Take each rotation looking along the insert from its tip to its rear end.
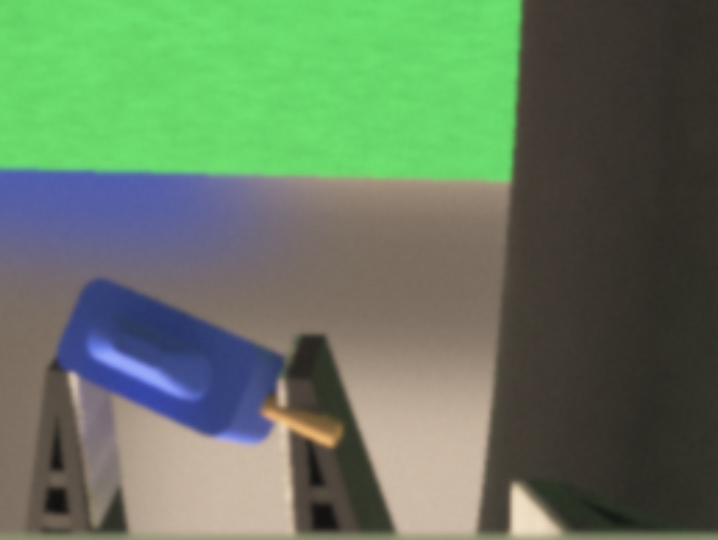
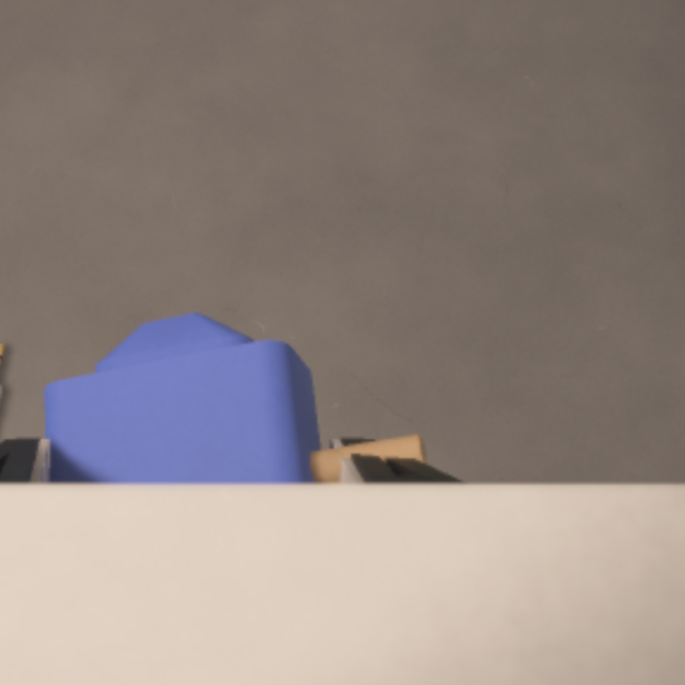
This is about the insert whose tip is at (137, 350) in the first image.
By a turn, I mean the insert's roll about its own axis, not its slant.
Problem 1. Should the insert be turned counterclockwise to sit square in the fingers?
Yes

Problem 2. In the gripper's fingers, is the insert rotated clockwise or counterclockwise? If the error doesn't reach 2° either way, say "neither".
Clockwise

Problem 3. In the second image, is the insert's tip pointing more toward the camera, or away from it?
Away
